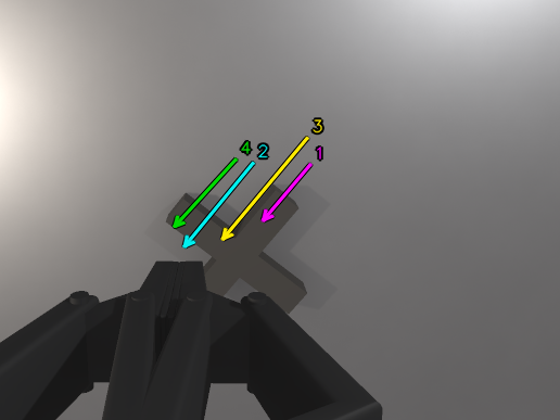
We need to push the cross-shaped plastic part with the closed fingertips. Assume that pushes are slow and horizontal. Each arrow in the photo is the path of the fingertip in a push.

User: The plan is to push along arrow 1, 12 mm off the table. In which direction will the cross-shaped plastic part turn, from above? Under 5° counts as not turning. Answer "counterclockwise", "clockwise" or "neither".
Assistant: neither
